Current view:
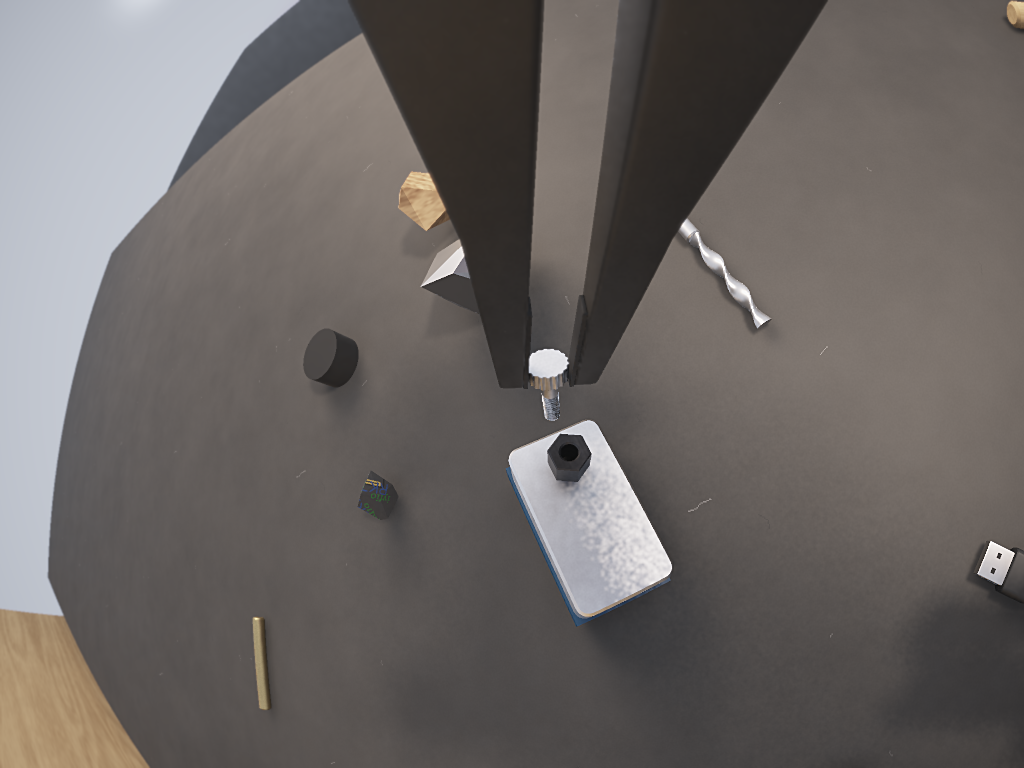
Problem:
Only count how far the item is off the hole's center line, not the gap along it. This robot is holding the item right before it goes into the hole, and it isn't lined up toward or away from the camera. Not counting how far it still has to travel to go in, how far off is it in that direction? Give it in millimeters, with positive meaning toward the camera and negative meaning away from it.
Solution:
-7 mm
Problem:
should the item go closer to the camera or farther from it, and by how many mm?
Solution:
closer to the camera, 7 mm
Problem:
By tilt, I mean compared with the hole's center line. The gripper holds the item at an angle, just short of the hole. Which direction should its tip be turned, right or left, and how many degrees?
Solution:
Left, 4 degrees
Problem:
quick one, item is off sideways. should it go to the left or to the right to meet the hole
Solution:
to the right
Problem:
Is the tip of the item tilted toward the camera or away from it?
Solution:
toward
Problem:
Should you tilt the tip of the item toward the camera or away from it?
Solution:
away
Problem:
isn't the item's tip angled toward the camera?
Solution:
yes
